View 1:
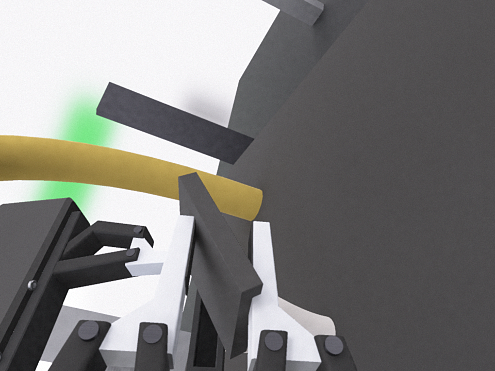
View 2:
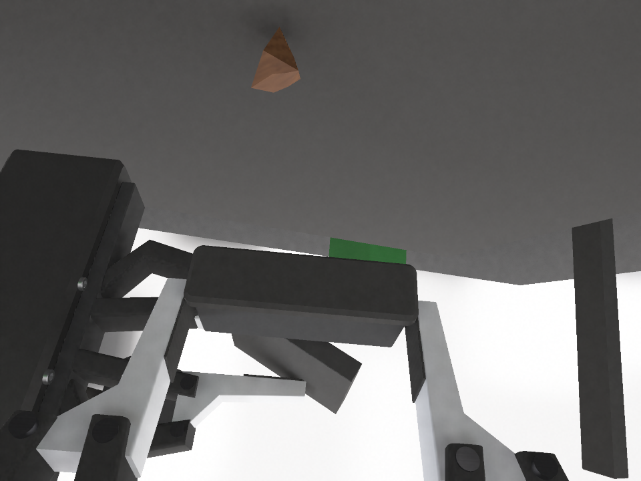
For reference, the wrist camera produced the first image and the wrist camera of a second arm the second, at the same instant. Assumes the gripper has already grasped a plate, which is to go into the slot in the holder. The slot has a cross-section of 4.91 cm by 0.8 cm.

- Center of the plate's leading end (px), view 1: [211, 298]
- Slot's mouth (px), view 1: [210, 304]
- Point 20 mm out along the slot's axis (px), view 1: [212, 278]
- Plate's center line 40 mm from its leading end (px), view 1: [214, 236]
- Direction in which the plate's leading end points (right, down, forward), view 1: [-0.10, 0.71, 0.69]
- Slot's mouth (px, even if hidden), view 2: [300, 318]
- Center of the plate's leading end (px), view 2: [290, 329]
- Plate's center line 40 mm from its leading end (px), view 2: [288, 367]
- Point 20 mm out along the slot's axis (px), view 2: [298, 341]
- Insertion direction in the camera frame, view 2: [0.08, -0.52, -0.85]
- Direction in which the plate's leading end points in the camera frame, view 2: [0.08, -0.52, -0.85]
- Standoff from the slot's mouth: 10.0 mm
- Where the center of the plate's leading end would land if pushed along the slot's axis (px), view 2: [291, 317]
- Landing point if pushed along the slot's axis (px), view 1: [210, 310]
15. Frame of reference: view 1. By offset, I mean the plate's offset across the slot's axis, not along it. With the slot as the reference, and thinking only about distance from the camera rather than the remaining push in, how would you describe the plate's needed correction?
Further from the camera
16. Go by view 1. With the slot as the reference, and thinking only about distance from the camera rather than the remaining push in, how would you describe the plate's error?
Closer to the camera than the target
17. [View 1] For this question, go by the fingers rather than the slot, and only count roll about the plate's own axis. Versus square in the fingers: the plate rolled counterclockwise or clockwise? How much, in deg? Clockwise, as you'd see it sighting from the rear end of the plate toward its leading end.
Counterclockwise, 29°
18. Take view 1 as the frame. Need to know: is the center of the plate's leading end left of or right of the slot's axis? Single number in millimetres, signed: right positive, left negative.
-0.1
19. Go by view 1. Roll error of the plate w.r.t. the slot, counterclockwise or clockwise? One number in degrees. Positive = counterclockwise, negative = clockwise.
+29
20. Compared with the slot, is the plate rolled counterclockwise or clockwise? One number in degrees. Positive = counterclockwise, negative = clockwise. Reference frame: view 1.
+29
